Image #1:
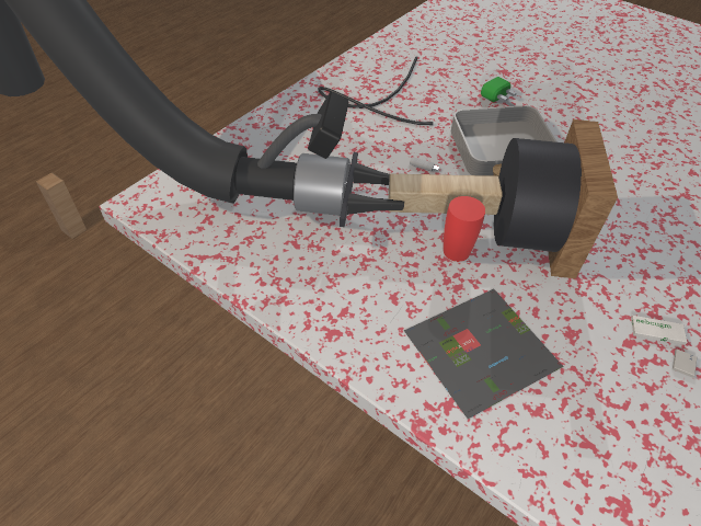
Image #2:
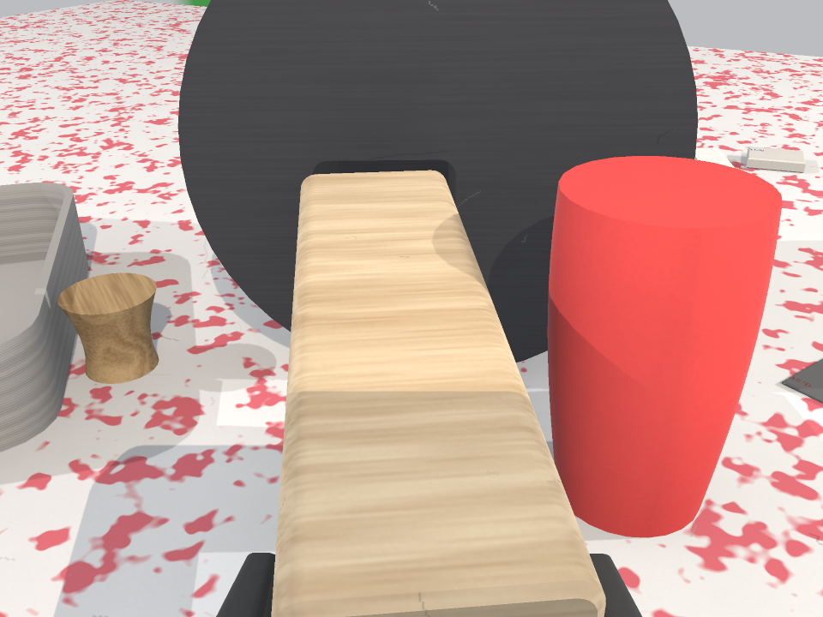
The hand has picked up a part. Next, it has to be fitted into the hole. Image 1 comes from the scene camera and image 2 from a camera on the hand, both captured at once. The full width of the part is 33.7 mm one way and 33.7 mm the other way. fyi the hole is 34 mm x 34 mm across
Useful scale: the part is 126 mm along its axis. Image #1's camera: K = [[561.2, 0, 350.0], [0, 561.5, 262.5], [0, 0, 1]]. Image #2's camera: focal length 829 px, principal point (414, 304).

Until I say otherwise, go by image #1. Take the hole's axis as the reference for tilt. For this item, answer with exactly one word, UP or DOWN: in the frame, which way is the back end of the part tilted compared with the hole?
DOWN
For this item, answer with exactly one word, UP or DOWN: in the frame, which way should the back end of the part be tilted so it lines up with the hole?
UP
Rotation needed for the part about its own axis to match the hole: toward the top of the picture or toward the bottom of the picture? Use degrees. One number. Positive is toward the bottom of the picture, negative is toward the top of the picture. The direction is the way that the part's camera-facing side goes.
0
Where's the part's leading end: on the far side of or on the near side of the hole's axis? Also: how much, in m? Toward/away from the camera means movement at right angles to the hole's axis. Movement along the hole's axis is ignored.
far side, 0.0024 m
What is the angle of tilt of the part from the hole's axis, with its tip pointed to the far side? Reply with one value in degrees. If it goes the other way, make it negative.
4
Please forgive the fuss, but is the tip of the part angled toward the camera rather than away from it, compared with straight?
No
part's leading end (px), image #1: (497, 195)
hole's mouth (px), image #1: (501, 196)
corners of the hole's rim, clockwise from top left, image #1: (504, 175), (505, 195), (498, 217), (497, 197)
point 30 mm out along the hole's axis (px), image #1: (475, 193)
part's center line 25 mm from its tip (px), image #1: (476, 195)
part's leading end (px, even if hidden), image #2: (375, 237)
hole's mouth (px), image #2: (385, 227)
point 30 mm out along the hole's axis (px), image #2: (380, 281)
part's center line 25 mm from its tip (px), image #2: (381, 284)
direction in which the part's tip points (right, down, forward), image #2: [-0.10, -0.47, 0.88]
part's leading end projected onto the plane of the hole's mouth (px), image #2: (376, 231)
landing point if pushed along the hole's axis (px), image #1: (501, 195)
